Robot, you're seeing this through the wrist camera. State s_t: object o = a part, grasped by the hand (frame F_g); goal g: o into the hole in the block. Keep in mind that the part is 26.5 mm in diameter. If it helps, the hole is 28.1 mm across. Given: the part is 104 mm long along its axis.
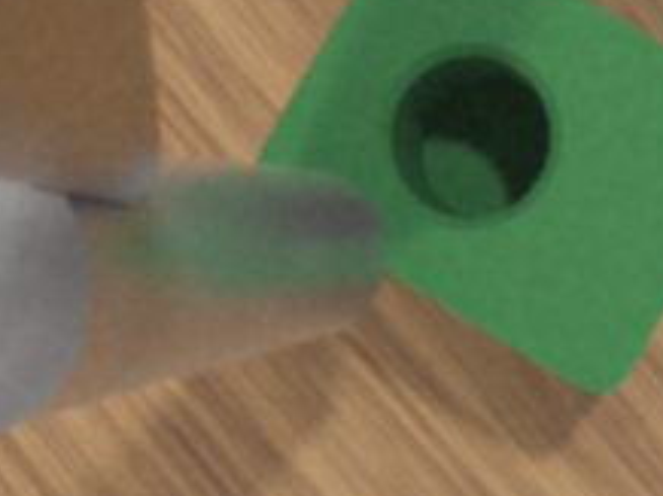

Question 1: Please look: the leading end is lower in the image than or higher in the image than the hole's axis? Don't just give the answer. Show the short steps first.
Leading end at [307, 253], hole at [468, 135]
Gap along the axis ≈ 17.8 mm
Pushed straight in, it lands at [333, 252]
Its miss has a component of 114.5 px down in the image
Scale that way ≈ 5.88 px/mm
Offset = 114.5 / 5.88 = 19.5 mm
Answer: Lower
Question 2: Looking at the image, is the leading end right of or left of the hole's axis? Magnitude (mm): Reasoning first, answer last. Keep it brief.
Leading end at [307, 253], hole at [468, 135]
Gap along the axis ≈ 17.8 mm
Pushed straight in, it lands at [333, 252]
Its miss has a component of 135.1 px left
Scale that way ≈ 5.72 px/mm
Offset = 135.1 / 5.72 = 23.6 mm
Answer: Left, 23.6 mm
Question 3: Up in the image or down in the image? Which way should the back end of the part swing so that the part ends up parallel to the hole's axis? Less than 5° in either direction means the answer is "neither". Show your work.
Leading end at [307, 253]
50 mm back along its center line: [187, 263]
If it were straight, that would be at [205, 258]
The difference has a component of 5.3 px down in the image
At about 8.1 px/mm, that's 5.3 / 8.1 = 0.7 mm
Its back end leans asin(0.7 / 50) = 1° that way, so its leading end points up in the image
Answer: neither
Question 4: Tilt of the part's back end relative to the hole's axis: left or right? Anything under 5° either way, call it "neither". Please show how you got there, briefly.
Leading end at [307, 253]
50 mm back along its center line: [187, 263]
If it were straight, that would be at [205, 258]
The difference has a component of 18.4 px left
At about 7.43 px/mm, that's 18.4 / 7.43 = 2.5 mm
Its back end leans asin(2.5 / 50) = 3° that way, so its leading end points right
Answer: neither
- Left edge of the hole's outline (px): [387, 137]
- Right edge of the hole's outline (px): [550, 134]
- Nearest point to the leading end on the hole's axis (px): [452, 127]
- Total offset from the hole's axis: 30.6 mm
